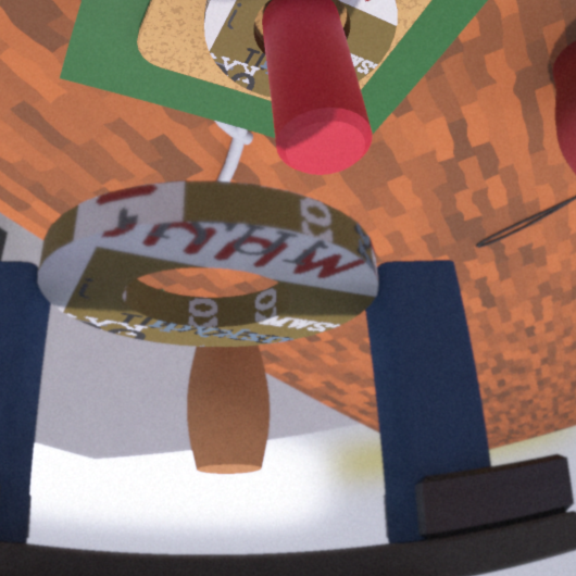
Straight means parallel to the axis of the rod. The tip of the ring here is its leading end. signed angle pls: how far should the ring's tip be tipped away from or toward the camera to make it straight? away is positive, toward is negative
+6°
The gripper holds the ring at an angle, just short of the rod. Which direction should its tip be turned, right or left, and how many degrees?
Left, 2 degrees
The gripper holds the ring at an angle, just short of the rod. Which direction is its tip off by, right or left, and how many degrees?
Right, 2 degrees
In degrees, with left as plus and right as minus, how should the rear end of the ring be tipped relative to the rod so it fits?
-2°
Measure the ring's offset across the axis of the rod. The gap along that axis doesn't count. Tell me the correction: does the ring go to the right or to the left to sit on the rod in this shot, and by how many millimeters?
To the right, 24 millimeters
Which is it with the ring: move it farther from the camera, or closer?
Move it farther from the camera, 15 mm.
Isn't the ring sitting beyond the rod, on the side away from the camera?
No
